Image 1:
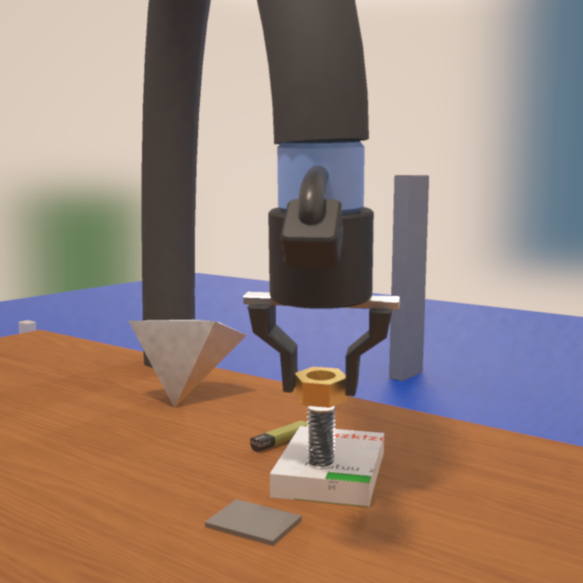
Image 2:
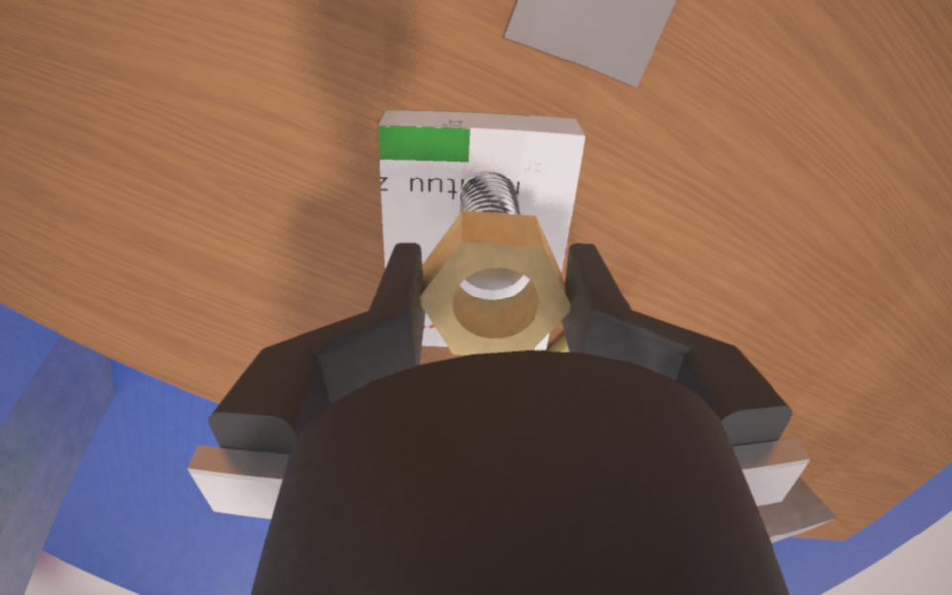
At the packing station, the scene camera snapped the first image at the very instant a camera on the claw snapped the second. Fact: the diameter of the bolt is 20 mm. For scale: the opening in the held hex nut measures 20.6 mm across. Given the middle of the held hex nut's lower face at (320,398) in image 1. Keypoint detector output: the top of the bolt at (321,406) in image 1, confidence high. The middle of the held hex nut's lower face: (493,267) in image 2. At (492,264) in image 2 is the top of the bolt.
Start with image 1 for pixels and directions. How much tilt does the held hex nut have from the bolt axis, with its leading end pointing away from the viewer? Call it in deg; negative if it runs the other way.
5
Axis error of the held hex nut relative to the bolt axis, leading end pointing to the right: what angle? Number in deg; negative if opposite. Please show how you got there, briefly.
Leading end at (320,398)
10 mm back along its center line: (320,384)
If it were straight, that would be at (321,384)
The difference has a component of 0.2 px to the left
At about 1.45 px/mm, that's 0.2 / 1.45 = 0.1 mm
Its tail end leans asin(0.1 / 10) = 1° that way, so its leading end points to the right
Final answer: 1
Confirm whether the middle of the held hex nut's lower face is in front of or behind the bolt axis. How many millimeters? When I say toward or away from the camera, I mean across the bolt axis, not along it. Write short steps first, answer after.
Image 1: leading end at (320,398), bolt at (321,406)
Image 2: leading end at (493,267), bolt at (492,264)
Let g be the gap along the axis, d the offset away from image 1's camera, and s the offset to the right in image 1
s ≈ -0.3 mm
In image 1 it looks 5.6 mm out along the axis: 0.95 g + 0.31 d = 5.6
In image 2 it looks 0.9 mm out along the axis: 0.58 g + 0.82 d + 0.04 s = 0.9
Solving: g = 7.2 mm, d = -4.0 mm
Final answer: 4.0 mm in front
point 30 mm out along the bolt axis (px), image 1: (321,364)
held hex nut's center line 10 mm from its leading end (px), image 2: (494,288)
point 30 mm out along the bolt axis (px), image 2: (497,338)
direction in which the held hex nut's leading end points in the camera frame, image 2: [0.00, -0.55, 0.83]
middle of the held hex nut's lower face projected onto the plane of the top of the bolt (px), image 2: (492,252)
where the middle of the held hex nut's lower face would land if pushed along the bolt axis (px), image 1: (320,408)
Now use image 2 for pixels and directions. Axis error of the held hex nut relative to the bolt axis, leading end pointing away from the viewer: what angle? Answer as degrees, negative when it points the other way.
5
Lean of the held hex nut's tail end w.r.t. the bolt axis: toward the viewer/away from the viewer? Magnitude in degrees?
5° toward
